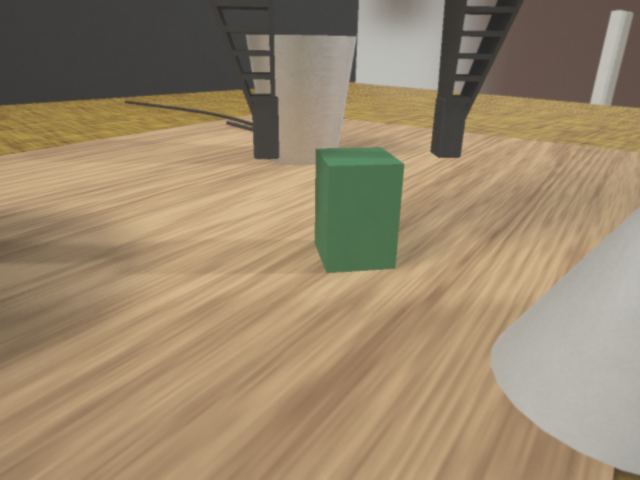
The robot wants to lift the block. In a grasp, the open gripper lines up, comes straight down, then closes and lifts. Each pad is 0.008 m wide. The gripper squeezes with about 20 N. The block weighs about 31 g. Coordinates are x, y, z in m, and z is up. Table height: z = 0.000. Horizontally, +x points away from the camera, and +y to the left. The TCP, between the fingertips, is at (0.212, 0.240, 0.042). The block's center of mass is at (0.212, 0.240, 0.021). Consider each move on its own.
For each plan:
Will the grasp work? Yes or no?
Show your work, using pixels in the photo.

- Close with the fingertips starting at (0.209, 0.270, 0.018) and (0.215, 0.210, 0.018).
Open fingertips: (280, 215) and (426, 213)
Their height above the table: 0.018 m
Way in: clear.
The fingers overlap it by 0.024 m from their tips.
Width at the pads: 0.028 m
Once gripped, the pads press on it about 5° from head-on.
Weight: about 31 g
Center of mass: (354, 207), 0.001 m horizontally from the middle of where it's gripped
The pads can hold that.
Answer: Yes

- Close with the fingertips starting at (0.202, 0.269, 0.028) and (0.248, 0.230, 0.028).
Open fingertips: (281, 198) and (371, 169)
Their height above the table: 0.028 m
Way in: clear.
The fingers overlap it by 0.014 m from their tips.
They meet a corner or a slope.
That's too steep for friction to hold.
Answer: No

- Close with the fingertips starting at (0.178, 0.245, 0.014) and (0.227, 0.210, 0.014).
Open fingertips: (346, 259) and (419, 212)
Their height above the table: 0.014 m
Way in: clear.
The fingers overlap it by 0.028 m from their tips.
They meet a corner or a slope.
That's too steep for friction to hold.
Answer: No

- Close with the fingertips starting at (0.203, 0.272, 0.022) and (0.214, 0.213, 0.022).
Open fingertips: (272, 211) and (420, 204)
Their height above the table: 0.022 m
Way in: clear.
The fingers overlap it by 0.020 m from their tips.
Width at the pads: 0.027 m
Once gripped, the pads press on it head-on.
Weight: about 31 g
Center of mass: (354, 207), 0.003 m horizontally from the middle of where it's gripped
The pads can hold that.
Answer: Yes

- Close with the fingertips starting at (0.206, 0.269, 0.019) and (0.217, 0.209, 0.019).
Open fingertips: (283, 217) and (427, 210)
Their height above the table: 0.019 m
Way in: clear.
The fingers overlap it by 0.024 m from their tips.
Width at the pads: 0.027 m
Once gripped, the pads press on it head-on.
Weight: about 31 g
Center of mass: (354, 207), 0.001 m horizontally from the middle of where it's gripped
The pads can hold that.
Answer: Yes
